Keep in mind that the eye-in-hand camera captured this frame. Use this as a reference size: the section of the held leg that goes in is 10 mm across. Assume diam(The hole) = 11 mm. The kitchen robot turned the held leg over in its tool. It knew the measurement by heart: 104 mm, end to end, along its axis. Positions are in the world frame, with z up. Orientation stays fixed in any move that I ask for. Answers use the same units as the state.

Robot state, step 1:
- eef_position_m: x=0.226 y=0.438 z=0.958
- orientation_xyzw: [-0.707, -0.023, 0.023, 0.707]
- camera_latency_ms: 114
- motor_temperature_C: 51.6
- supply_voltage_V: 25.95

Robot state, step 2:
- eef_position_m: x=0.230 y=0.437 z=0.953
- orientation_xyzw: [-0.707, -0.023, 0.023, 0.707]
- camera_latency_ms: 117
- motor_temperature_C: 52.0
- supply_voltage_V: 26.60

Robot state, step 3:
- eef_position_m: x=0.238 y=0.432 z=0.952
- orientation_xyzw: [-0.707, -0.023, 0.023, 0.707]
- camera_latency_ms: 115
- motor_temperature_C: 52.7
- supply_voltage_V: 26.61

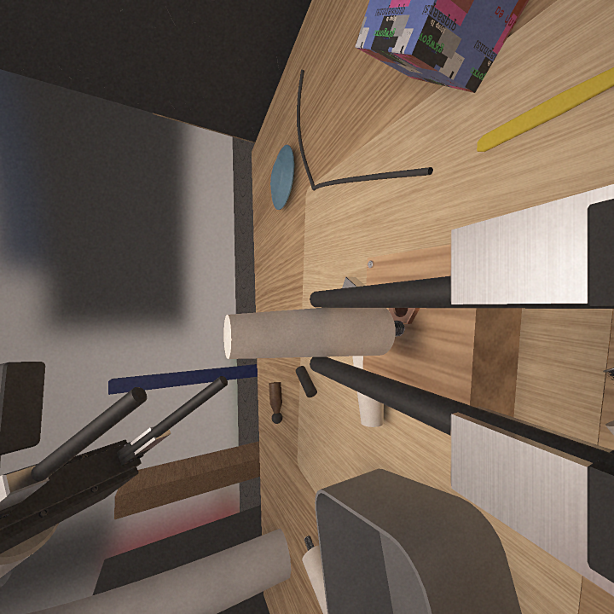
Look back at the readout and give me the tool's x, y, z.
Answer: x=0.238 y=0.432 z=0.952
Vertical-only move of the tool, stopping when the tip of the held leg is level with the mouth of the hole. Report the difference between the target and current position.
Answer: x=0.000 y=0.000 z=-0.003
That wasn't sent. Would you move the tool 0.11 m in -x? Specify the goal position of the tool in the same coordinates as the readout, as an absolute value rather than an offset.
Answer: x=0.128 y=0.432 z=0.952
